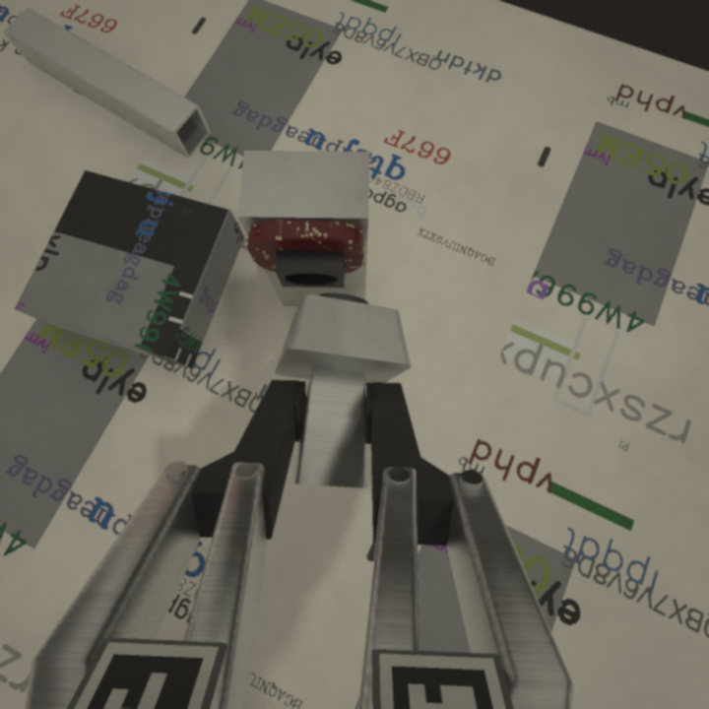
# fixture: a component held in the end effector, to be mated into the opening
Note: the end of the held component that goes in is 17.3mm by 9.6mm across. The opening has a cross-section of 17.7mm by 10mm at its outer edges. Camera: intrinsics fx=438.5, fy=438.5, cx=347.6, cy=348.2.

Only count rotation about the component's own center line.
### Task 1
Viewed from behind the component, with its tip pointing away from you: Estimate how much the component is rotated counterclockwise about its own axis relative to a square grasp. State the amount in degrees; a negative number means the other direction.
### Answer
-16.4
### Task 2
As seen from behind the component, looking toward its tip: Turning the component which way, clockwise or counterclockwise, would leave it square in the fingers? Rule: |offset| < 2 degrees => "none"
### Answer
counterclockwise
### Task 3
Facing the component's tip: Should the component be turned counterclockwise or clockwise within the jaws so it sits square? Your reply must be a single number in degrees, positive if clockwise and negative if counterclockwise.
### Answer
16.4
